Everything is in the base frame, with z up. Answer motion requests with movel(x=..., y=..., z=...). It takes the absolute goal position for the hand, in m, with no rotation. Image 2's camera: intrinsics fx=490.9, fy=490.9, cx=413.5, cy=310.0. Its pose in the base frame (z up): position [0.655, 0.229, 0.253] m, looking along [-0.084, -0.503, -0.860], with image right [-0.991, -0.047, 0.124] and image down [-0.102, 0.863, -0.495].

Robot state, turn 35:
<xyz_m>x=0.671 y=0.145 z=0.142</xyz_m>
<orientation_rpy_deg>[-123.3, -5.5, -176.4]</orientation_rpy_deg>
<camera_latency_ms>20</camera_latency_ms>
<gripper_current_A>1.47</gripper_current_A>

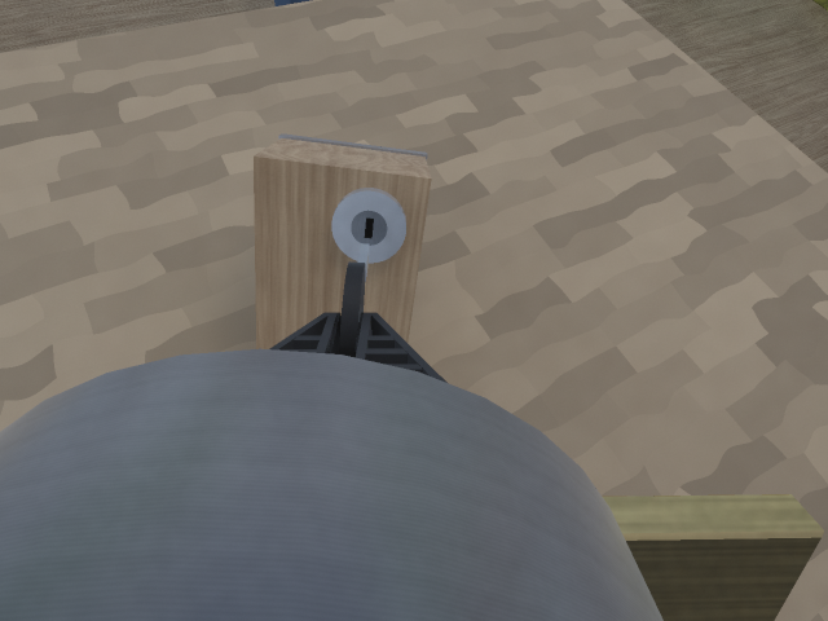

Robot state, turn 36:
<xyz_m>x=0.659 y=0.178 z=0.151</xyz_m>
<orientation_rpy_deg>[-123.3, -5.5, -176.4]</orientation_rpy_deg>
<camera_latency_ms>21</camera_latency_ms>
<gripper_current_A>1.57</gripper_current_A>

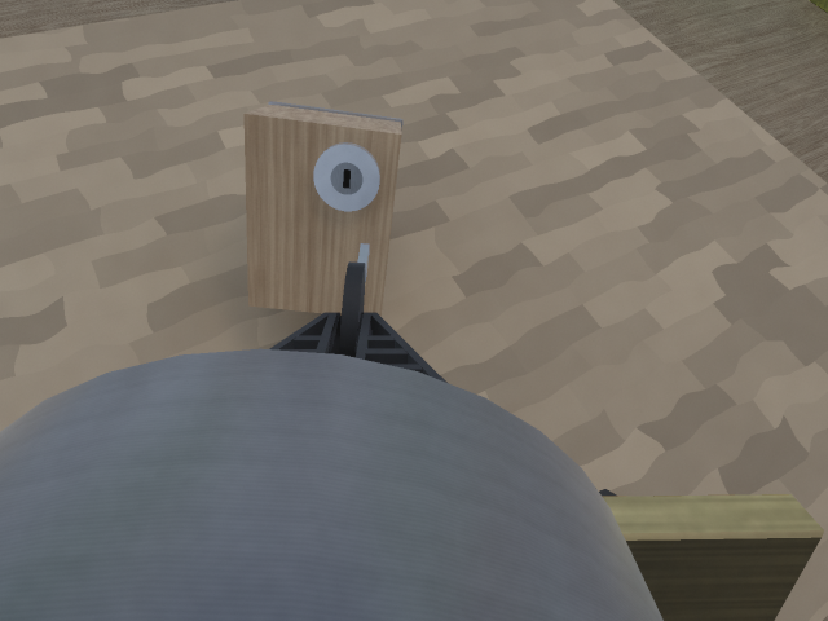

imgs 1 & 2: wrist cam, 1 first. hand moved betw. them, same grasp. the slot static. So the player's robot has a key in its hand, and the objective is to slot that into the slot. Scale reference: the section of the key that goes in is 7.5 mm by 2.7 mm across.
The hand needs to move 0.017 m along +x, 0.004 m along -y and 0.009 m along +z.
movel(x=0.676, y=0.174, z=0.160)

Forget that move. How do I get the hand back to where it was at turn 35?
movel(x=0.671, y=0.145, z=0.142)

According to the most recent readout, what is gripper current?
1.57 A
